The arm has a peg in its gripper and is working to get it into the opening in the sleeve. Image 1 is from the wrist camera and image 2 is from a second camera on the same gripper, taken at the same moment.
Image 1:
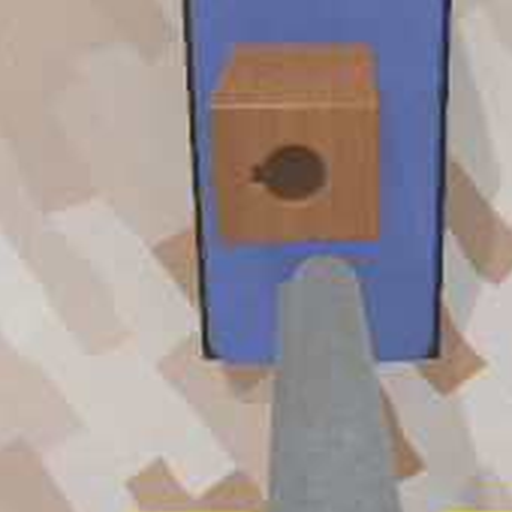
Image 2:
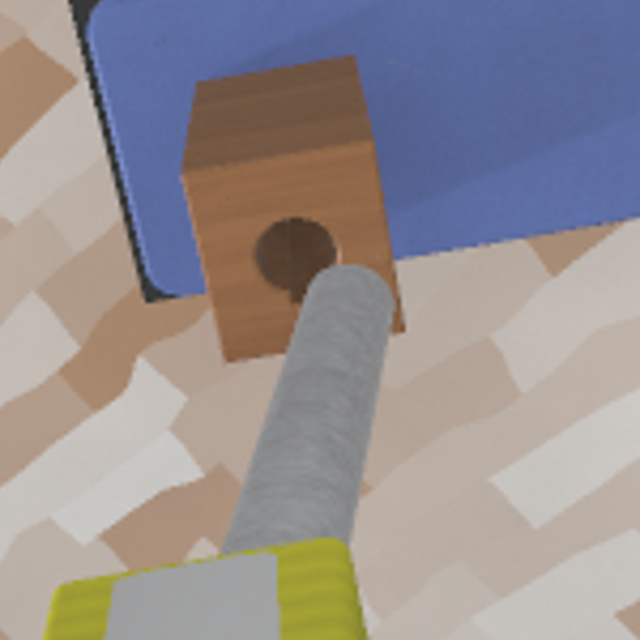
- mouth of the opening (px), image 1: [293, 175]
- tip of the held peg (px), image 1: [324, 287]
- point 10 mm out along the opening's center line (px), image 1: [290, 204]
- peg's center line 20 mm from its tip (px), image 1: [330, 357]
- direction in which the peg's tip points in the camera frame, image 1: [-0.04, -0.14, 0.99]
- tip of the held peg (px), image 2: [350, 302]
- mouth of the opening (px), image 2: [296, 257]
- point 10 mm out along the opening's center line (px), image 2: [298, 296]
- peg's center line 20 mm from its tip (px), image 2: [322, 411]
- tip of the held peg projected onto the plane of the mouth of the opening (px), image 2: [338, 212]
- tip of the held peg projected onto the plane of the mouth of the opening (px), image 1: [325, 210]
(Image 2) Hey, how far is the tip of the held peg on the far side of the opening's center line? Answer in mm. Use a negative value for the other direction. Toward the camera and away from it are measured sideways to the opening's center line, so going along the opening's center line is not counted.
-5
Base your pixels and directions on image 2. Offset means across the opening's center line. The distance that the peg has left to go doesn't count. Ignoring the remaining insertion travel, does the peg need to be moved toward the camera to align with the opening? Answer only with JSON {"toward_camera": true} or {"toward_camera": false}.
{"toward_camera": false}
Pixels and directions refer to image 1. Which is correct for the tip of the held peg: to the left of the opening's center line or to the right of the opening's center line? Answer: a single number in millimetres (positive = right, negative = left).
5
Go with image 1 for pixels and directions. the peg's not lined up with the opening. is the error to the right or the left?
to the right
